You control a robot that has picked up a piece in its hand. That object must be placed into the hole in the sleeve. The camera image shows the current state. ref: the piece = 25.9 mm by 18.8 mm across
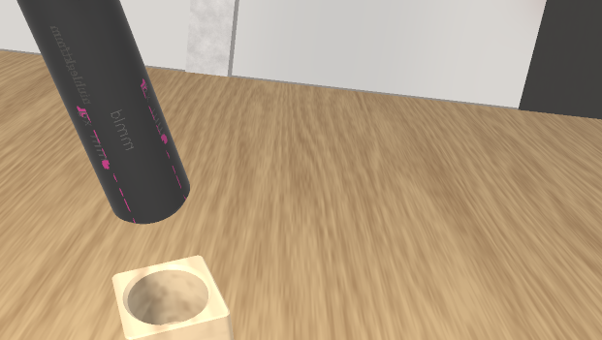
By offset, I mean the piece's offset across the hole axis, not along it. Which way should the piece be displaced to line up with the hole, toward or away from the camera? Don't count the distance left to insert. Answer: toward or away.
toward
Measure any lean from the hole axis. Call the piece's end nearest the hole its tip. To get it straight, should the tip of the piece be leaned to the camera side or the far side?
Lean it 4° to the camera side.
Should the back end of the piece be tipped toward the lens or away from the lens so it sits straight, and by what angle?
Away from the lens, 4°
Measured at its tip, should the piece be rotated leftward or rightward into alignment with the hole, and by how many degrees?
Leftward, 11°
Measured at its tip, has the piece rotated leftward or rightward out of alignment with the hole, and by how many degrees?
Rightward, 11°
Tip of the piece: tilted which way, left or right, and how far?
11° to the right
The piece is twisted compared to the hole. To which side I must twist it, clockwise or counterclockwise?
Clockwise
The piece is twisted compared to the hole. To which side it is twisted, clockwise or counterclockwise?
Counterclockwise
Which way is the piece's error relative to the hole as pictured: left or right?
Right
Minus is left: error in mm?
0.6 mm
